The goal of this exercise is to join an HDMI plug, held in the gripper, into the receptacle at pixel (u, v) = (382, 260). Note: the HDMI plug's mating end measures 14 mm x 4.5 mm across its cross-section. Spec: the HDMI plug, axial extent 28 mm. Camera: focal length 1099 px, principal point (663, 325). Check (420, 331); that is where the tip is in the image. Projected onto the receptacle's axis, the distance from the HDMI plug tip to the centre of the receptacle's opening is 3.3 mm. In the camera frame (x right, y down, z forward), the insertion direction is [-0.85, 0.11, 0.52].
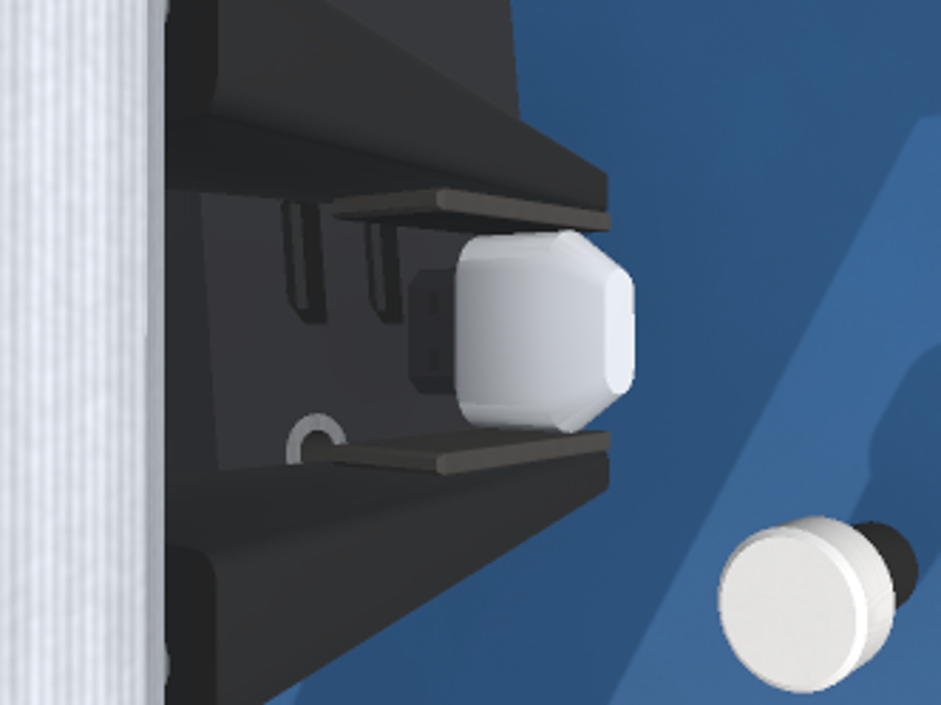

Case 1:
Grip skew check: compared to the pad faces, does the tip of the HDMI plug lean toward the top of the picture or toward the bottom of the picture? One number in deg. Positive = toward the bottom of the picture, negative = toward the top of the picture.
0

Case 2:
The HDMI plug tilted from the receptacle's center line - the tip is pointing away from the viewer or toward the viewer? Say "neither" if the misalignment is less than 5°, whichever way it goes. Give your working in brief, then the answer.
Tip at (420, 331)
20 mm back along its center line: (560, 331)
If it were straight, that would be at (562, 311)
The difference has a component of 4.9 px toward the viewer
At about 5.8 px/mm, that's 4.9 / 5.8 = 0.8 mm
Its back end leans asin(0.8 / 20) = 2° that way, so its tip points away from the viewer
Answer: neither

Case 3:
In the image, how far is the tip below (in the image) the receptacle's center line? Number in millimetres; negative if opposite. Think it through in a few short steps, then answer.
Tip at (420, 331), receptacle at (382, 260)
Gap along the axis ≈ 3.3 mm
Pushed straight in, it lands at (399, 334)
Its miss has a component of 75.9 px toward the bottom of the picture
Scale that way ≈ 8.79 px/mm
Offset = 75.9 / 8.79 = 8.6 mm
Answer: +8.6

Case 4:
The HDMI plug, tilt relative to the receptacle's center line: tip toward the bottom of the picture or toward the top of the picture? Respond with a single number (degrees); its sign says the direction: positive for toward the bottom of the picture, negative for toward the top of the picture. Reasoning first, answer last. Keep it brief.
Tip at (420, 331)
20 mm back along its center line: (560, 331)
If it were straight, that would be at (562, 311)
The difference has a component of 19.0 px toward the bottom of the picture
At about 9.68 px/mm, that's 19.0 / 9.68 = 2.0 mm
Its back end leans asin(2.0 / 20) = 6° that way, so its tip points toward the top of the picture
Answer: -6
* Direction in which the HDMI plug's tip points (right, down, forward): [-0.84, 0.00, 0.55]
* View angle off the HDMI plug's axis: 45°
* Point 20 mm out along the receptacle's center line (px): (520, 234)
